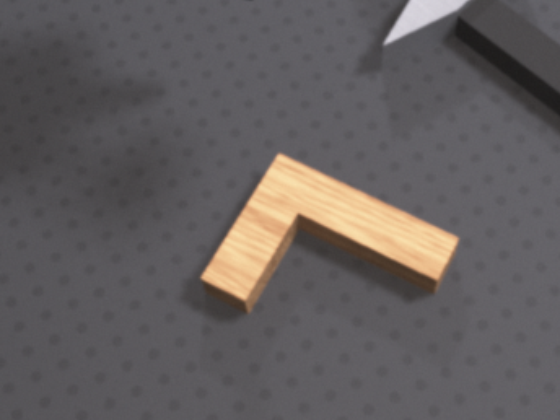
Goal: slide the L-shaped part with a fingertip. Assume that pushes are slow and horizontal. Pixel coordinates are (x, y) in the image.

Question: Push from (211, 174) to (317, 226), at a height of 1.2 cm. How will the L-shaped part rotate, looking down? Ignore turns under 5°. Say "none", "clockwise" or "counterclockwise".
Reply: none
